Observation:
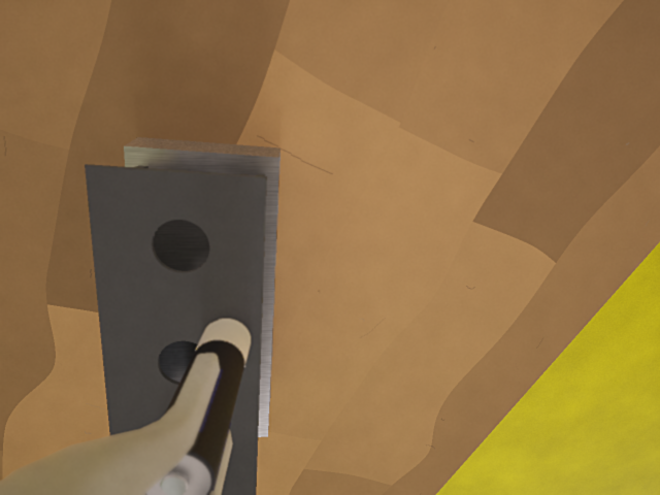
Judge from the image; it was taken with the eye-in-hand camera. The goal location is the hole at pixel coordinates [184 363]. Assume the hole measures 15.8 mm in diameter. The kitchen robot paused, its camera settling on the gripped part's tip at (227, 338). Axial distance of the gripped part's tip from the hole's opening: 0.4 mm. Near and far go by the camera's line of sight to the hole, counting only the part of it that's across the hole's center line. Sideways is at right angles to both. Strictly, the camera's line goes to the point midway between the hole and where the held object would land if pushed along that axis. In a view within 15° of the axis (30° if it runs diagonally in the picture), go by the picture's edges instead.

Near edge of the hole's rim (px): (191, 342)
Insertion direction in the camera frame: [-0.10, -0.29, 0.95]
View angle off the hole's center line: 35°
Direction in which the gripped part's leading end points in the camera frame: [-0.06, -0.31, 0.95]
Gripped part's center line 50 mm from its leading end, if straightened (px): (187, 476)
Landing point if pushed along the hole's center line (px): (227, 338)
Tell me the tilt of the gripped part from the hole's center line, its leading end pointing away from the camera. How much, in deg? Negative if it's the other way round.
-2
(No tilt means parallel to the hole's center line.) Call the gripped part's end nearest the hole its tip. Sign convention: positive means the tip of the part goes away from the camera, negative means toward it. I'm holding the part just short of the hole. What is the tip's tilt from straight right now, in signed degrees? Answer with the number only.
-2
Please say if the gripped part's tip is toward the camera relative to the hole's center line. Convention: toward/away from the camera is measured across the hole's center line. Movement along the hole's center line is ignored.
Yes
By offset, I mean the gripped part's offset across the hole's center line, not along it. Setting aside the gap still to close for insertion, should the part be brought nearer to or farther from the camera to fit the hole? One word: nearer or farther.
farther
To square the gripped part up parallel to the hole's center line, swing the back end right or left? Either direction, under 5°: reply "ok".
ok
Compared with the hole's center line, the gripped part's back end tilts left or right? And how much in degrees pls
Left, 2°
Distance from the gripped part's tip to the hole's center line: 15.8 mm
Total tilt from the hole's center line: 3°
